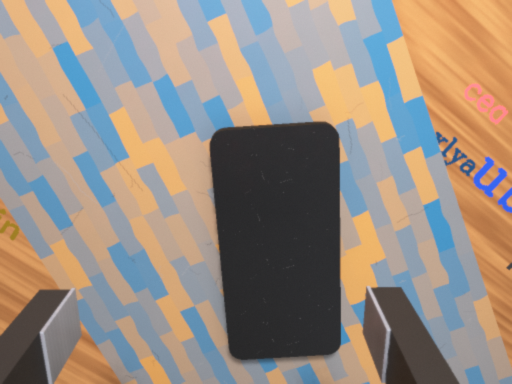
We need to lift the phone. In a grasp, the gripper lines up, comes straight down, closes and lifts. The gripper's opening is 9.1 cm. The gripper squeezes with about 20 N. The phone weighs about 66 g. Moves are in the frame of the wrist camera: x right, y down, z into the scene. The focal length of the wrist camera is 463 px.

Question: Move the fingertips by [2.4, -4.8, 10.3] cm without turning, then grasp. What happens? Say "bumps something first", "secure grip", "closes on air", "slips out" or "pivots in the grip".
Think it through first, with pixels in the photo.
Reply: Open fingertips: [196, 174] and [364, 173]
Their height above the table: 0.5 cm
Way in: clear.
The fingers overlap it by 0.4 cm from their tips.
Width at the pads: 6.8 cm
Once gripped, the pads press on it head-on.
Weight: about 66 g
Center of mass: [279, 248], 4.5 cm horizontally from the middle of where it's gripped
The pads can hold that.
Answer: secure grip

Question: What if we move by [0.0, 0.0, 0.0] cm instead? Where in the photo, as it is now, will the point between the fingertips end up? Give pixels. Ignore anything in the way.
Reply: [220, 310]

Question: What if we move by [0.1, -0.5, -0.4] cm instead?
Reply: [223, 296]
